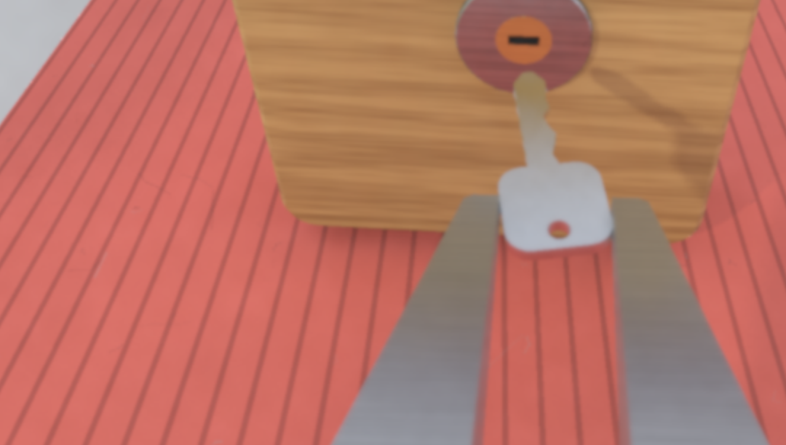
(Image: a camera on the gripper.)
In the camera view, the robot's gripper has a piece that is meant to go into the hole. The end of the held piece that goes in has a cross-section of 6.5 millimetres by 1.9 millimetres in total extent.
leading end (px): (527, 75)
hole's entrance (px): (523, 40)
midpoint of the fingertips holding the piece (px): (555, 203)
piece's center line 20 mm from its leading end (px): (541, 146)
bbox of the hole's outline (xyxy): [507, 35, 539, 45]
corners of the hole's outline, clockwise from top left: (507, 35), (539, 36), (539, 45), (507, 44)
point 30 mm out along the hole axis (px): (517, 127)
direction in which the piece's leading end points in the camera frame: [-0.12, -0.73, 0.67]
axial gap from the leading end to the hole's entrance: 15.7 mm
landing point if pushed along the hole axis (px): (530, 33)

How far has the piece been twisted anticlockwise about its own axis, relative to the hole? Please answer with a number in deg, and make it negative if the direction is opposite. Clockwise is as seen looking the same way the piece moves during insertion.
+3

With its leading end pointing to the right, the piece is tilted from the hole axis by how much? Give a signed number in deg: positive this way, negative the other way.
-10

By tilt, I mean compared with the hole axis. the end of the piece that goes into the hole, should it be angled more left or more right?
right

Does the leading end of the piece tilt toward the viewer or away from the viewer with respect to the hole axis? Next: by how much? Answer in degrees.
5 degrees toward

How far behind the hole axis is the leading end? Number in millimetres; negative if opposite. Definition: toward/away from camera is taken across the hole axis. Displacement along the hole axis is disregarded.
-2.1
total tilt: 11 degrees
